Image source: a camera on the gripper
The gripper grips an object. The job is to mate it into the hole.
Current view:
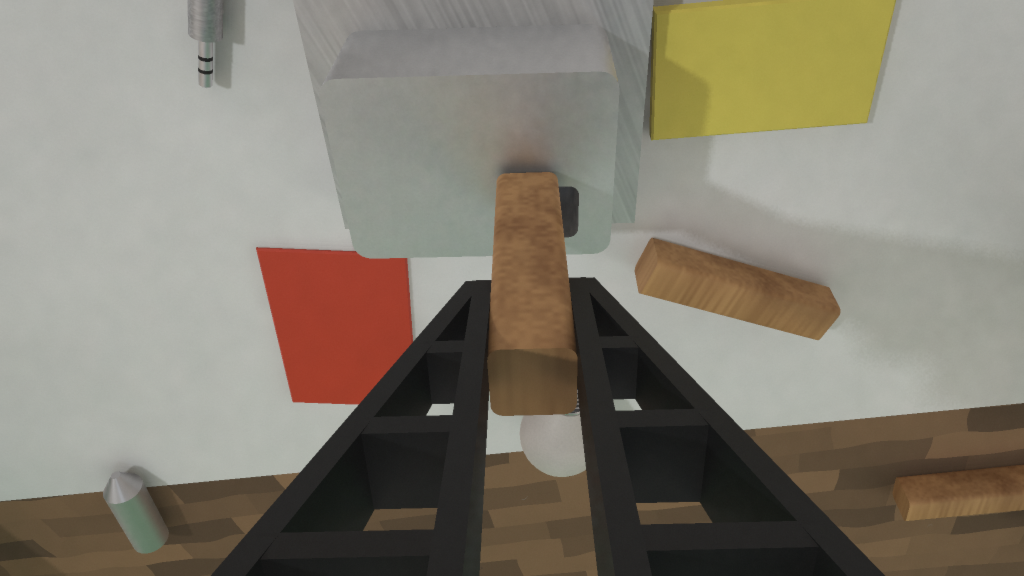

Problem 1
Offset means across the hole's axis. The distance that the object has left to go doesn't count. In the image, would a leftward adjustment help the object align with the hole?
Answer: No
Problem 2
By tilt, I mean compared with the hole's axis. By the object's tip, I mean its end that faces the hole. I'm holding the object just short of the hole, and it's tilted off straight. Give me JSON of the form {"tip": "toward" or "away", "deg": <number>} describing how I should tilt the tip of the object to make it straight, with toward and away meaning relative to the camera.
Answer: {"tip": "toward", "deg": 5.5}
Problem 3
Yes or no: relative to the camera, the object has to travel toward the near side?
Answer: No
